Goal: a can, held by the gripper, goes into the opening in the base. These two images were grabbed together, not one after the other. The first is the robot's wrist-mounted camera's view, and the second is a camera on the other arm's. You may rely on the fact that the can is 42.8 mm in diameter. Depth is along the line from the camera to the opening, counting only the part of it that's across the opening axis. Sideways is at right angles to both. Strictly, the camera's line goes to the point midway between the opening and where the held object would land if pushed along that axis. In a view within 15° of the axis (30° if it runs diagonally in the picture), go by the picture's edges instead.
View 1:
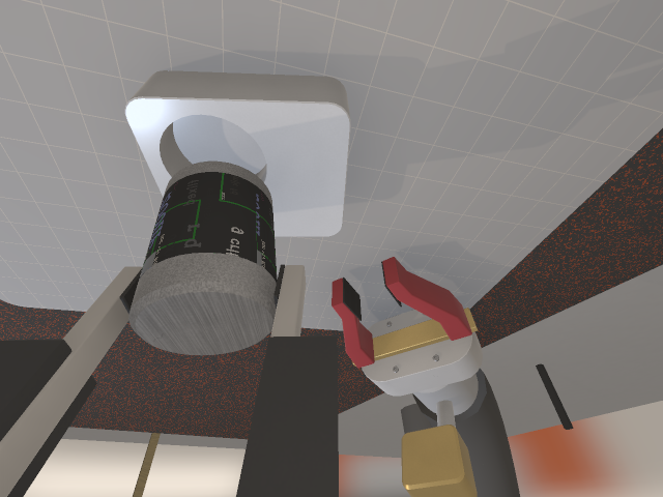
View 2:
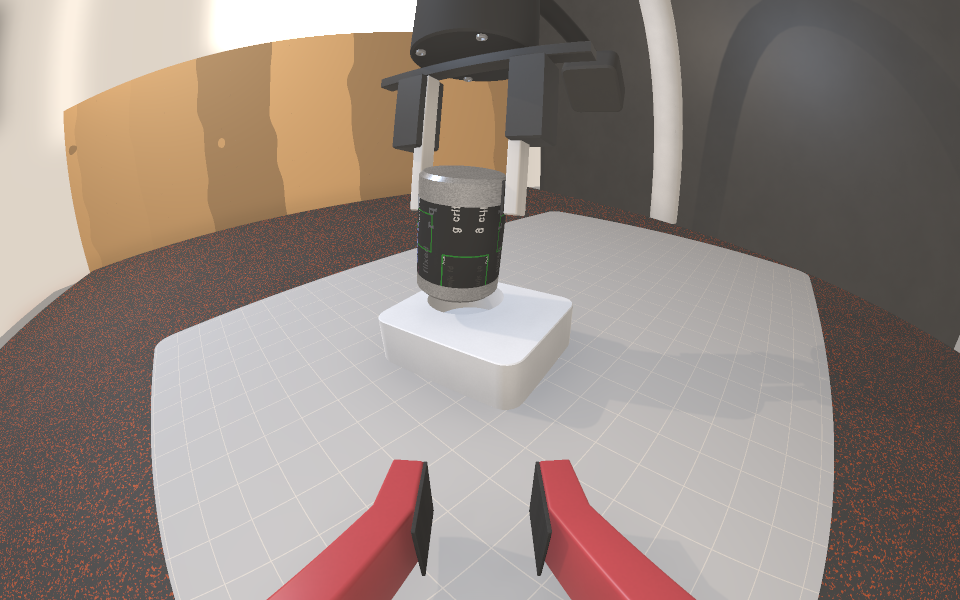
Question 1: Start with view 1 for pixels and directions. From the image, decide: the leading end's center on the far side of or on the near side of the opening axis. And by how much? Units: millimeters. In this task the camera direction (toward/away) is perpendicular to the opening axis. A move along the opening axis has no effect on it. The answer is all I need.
far side, 8 mm
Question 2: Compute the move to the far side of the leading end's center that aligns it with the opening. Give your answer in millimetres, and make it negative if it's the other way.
-8
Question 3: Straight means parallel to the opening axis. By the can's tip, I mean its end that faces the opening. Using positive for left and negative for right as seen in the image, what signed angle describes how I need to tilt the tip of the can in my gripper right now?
-7°
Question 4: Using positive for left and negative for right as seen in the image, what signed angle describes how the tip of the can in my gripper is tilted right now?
7°
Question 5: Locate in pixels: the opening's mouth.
(215, 163)
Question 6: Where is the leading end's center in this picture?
(221, 201)
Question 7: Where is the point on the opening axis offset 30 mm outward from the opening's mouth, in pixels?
(197, 210)
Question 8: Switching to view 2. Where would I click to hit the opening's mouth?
(465, 296)
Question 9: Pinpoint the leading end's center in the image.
(457, 284)
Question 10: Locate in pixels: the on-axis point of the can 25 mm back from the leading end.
(459, 240)
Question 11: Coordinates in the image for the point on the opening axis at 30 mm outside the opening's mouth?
(463, 246)
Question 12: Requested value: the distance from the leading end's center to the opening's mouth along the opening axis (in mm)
12 mm
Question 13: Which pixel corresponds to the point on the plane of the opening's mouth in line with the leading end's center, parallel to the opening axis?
(458, 304)
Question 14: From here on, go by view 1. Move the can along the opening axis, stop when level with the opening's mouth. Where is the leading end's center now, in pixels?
(227, 183)
